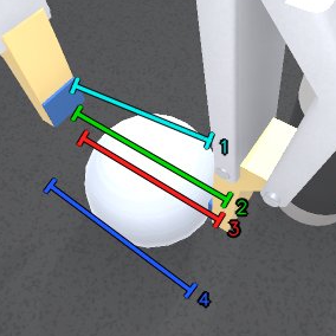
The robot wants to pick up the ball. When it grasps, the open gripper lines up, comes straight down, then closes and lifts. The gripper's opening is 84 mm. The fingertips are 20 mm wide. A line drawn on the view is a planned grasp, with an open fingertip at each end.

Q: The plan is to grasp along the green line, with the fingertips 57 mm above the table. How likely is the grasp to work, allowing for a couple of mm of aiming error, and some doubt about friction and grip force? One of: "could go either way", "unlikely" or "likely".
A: unlikely
